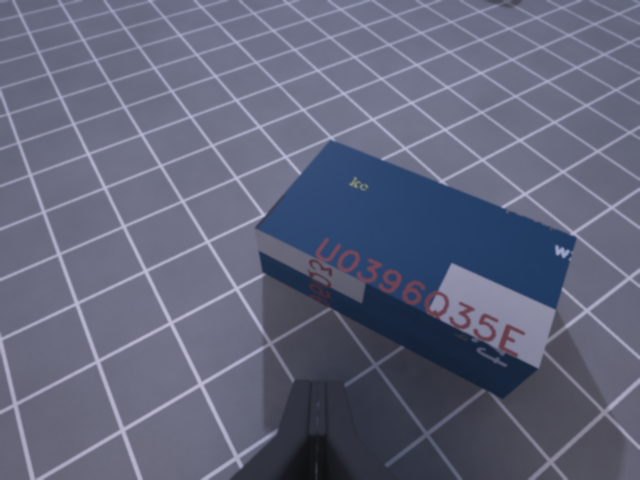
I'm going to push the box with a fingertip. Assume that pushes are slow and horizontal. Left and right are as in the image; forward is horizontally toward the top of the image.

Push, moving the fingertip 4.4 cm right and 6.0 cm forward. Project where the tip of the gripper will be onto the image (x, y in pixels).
[433, 245]

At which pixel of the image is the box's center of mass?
[407, 256]

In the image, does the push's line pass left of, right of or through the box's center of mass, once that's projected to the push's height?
Right of it

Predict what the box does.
It slides, and turns counterclockwise by about 25° (seen from above).
